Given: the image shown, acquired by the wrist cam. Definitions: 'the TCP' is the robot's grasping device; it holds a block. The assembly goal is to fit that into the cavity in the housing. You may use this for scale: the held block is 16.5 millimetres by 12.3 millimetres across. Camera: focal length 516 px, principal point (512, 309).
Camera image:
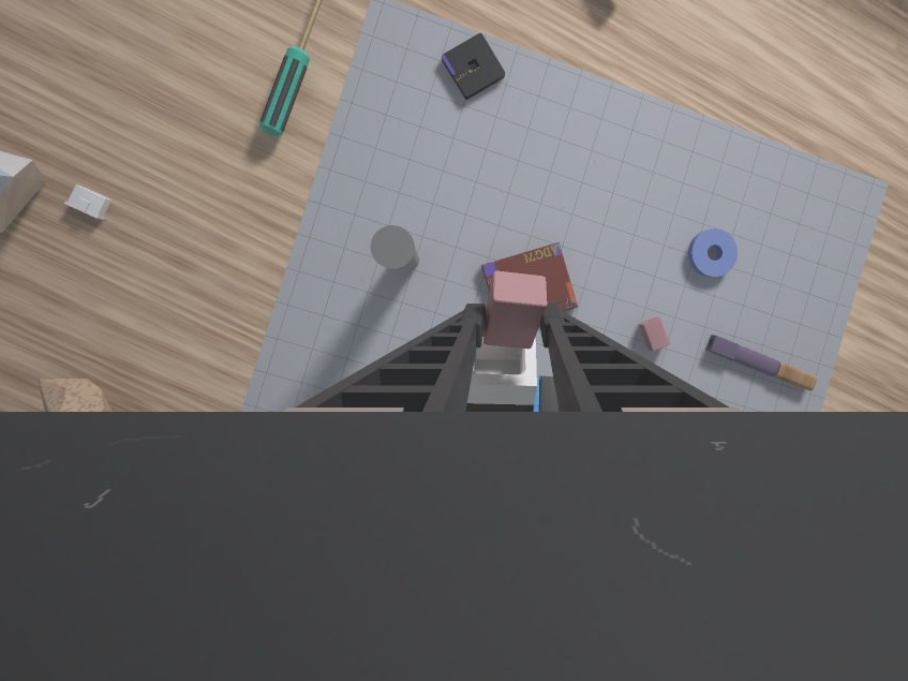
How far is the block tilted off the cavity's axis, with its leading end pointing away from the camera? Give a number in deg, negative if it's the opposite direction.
0

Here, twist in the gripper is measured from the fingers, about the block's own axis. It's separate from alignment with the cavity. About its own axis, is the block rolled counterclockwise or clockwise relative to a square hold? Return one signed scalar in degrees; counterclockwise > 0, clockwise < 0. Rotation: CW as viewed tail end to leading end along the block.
0

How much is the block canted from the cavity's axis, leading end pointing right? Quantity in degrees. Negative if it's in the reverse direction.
-7

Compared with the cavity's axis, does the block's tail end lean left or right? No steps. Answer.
right

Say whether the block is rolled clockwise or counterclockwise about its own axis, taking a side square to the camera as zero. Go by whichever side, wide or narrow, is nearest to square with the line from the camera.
counterclockwise

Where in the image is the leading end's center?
(507, 332)

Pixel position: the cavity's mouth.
(498, 356)

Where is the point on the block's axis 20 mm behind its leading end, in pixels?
(517, 295)

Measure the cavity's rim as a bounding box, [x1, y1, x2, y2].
[472, 340, 522, 373]

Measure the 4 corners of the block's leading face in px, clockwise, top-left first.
(484, 315), (531, 320), (531, 349), (483, 345)

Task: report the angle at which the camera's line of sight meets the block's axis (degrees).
36°

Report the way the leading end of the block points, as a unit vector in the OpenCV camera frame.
[-0.17, 0.60, 0.78]

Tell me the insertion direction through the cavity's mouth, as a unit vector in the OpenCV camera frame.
[-0.05, 0.61, 0.79]

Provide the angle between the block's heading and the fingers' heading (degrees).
53°

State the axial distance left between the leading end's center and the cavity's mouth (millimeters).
15.3 mm

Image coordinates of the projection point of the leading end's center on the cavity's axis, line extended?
(499, 332)

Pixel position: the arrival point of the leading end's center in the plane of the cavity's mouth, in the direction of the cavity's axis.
(505, 356)
